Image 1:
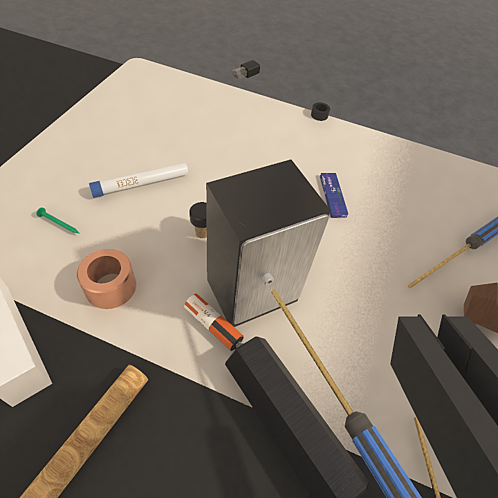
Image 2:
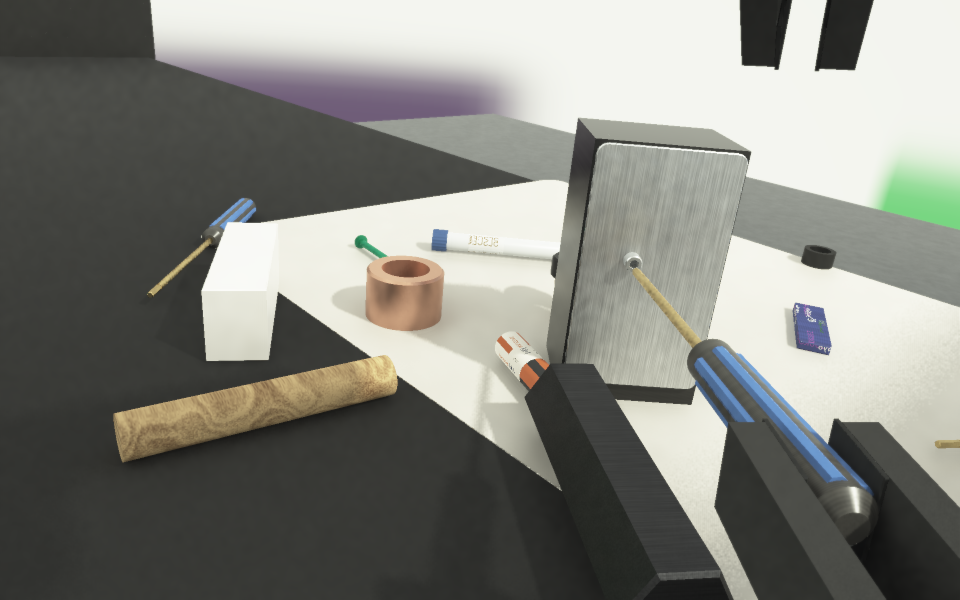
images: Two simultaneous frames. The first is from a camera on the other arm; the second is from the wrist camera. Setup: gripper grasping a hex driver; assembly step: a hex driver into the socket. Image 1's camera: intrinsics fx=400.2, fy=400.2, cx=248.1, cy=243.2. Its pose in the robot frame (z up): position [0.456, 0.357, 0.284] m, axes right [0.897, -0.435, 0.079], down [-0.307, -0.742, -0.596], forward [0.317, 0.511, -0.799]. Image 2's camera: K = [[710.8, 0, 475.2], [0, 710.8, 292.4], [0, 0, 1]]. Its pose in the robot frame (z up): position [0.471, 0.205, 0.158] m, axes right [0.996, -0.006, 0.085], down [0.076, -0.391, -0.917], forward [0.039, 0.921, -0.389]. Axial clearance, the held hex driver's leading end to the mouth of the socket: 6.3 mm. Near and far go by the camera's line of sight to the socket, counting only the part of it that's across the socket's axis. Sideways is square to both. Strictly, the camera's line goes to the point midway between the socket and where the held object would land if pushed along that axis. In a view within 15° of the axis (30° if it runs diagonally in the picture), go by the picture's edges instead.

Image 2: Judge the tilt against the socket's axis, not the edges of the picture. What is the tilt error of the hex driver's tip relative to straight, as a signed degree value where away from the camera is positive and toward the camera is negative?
+5°

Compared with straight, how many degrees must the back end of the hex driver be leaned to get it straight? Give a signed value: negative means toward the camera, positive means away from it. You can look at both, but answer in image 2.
+5°

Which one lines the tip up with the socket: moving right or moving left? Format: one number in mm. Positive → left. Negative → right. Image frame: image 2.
-0.8

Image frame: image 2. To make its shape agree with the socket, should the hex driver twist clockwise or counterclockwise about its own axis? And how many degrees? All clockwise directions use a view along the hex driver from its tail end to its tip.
Can't tell exactly from this view: somewhere between 22° clockwise and 9° counterclockwise. A closer look or another angle would help.

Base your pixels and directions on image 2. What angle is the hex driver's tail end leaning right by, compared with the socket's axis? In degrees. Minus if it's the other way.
3

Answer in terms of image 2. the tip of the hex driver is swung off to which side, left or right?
left
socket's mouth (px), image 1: (269, 282)
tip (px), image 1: (273, 290)
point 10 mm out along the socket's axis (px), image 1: (276, 294)
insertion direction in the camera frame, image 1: [-0.43, -0.74, 0.51]
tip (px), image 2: (635, 271)
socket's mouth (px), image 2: (634, 264)
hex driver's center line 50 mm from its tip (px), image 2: (671, 314)
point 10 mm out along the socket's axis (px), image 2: (639, 273)
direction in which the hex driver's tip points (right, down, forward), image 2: [-0.01, -0.30, 0.95]
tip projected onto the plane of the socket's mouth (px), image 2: (632, 265)
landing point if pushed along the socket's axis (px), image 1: (268, 283)

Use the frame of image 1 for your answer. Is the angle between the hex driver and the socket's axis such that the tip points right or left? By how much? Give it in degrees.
left, 2°

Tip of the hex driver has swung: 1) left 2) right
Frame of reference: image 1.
1

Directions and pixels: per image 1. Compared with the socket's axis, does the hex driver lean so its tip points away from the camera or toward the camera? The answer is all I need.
away

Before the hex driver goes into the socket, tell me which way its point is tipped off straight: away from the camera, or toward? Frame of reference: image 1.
Away
